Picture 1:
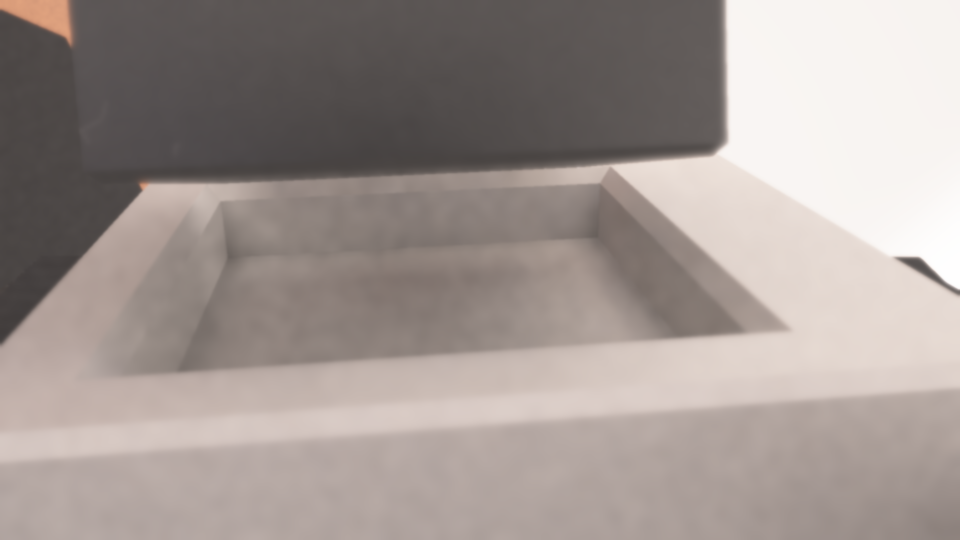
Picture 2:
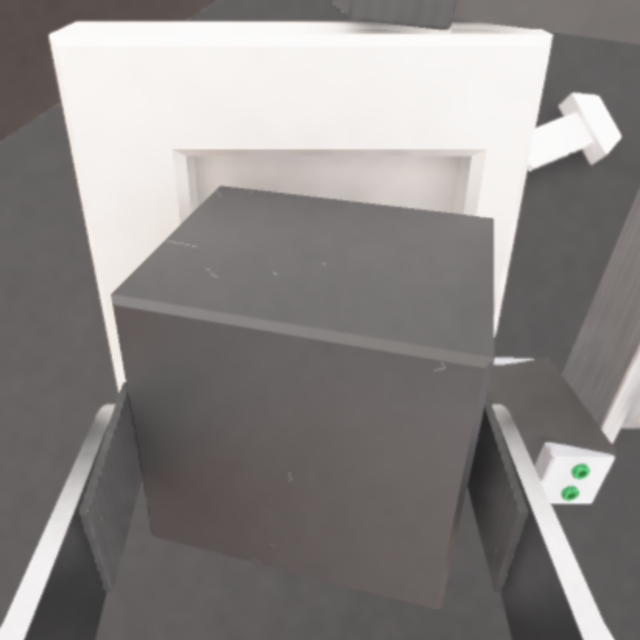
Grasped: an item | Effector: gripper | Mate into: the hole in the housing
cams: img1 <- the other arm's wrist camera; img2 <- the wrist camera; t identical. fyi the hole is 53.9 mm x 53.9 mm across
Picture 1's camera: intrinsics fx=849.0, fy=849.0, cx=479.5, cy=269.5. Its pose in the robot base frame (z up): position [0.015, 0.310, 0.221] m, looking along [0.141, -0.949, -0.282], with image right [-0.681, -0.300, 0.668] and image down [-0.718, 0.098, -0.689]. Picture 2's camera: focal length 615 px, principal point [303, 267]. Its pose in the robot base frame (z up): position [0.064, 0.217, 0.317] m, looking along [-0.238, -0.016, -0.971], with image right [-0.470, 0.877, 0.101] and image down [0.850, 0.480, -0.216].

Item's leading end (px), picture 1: [411, 172]
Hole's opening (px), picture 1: [427, 239]
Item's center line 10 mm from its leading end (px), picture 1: [405, 75]
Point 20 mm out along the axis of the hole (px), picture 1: [420, 56]
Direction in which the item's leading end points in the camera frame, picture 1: [0.05, 0.99, 0.11]
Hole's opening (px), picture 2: [326, 283]
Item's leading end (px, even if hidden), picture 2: [344, 313]
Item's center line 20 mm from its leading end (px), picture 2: [321, 377]
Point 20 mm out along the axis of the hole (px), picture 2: [330, 341]
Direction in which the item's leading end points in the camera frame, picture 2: [0.26, -0.48, 0.84]
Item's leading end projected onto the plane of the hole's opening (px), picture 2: [342, 290]
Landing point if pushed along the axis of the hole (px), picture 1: [414, 250]
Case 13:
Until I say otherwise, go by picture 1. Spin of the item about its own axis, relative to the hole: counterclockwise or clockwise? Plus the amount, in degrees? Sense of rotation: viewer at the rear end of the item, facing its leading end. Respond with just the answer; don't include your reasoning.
Clockwise, 1°
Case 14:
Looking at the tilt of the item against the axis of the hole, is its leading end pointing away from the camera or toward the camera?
Toward
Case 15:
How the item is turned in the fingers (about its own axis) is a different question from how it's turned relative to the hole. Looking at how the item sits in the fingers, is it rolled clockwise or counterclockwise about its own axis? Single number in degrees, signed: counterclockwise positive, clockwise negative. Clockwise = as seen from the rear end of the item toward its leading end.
-1
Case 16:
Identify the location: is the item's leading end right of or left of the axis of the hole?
Left
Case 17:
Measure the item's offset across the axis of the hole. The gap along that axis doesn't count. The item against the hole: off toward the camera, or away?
toward the camera
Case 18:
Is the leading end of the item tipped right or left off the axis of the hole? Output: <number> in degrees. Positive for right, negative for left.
1
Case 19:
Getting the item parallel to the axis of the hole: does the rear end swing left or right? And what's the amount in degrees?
Right, 1°
